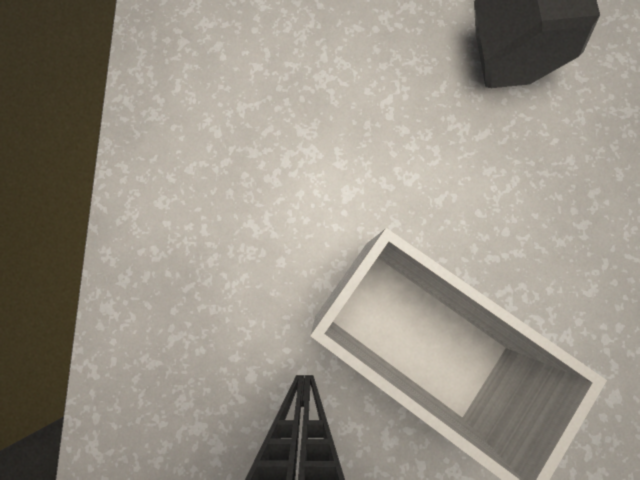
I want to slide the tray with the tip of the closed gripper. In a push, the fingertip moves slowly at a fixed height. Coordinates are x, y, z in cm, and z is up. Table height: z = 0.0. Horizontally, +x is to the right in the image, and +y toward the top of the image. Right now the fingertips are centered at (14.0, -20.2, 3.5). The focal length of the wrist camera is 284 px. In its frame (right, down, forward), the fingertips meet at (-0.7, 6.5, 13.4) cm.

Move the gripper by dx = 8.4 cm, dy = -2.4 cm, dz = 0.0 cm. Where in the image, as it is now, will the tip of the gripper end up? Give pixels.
(487, 433)

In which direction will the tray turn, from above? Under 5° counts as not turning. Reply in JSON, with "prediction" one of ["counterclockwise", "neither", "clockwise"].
{"prediction": "counterclockwise"}

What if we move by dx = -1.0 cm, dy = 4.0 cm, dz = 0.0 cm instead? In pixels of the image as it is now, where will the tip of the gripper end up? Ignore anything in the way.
(284, 292)

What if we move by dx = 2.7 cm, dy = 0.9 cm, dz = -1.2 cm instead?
(358, 351)

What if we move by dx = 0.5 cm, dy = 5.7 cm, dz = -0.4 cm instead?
(316, 257)

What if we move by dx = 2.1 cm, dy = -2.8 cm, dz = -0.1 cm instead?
(349, 442)

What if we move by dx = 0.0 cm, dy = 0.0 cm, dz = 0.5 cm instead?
(304, 381)
